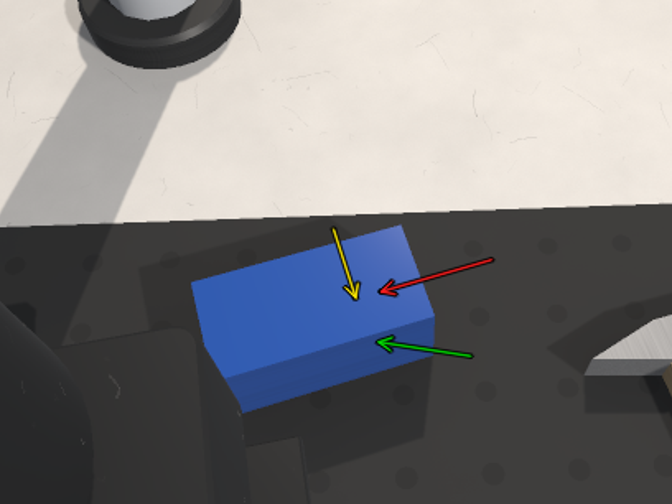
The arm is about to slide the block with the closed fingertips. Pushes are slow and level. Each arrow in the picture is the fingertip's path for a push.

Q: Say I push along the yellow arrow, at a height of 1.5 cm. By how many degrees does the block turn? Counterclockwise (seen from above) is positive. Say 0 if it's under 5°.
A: -20
